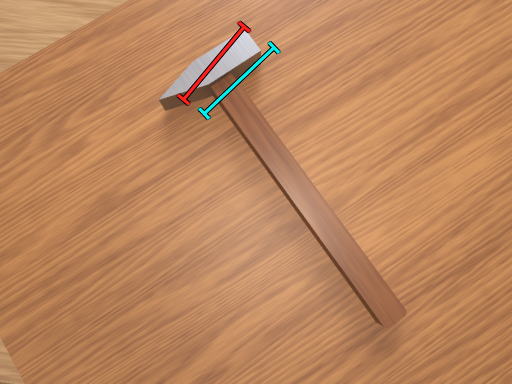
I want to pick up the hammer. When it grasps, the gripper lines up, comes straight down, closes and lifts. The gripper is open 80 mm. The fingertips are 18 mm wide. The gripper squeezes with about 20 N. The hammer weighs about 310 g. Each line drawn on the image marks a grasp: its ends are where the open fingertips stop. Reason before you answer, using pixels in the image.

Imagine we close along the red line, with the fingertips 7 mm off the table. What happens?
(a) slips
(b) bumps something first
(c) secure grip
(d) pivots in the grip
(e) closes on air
Open fingertips: (183, 99) and (244, 26)
Way in: a finger hits the hammer at (171, 85).
Answer: b
